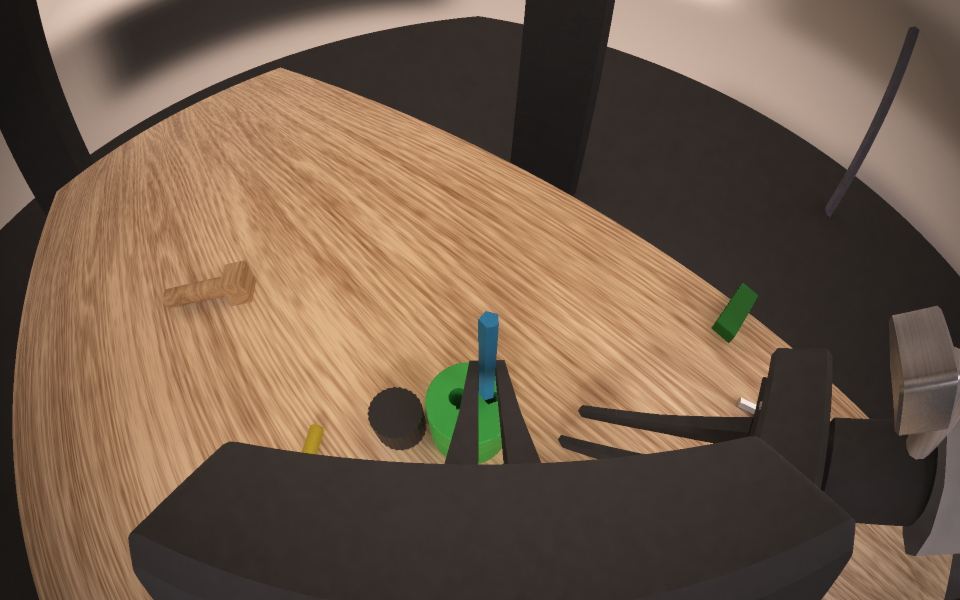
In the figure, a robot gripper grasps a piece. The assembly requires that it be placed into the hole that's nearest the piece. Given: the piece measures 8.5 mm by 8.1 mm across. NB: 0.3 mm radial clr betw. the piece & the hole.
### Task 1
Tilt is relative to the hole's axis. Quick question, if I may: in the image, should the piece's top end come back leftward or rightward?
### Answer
It should come back 2° rightward.

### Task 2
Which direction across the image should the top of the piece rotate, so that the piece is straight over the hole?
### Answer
Right

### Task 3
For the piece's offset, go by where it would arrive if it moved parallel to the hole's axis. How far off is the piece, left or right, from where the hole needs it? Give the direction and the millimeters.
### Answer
2.2 mm left

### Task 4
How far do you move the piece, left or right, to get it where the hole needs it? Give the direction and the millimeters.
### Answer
2.2 mm right

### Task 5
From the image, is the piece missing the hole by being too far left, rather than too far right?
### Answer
Yes
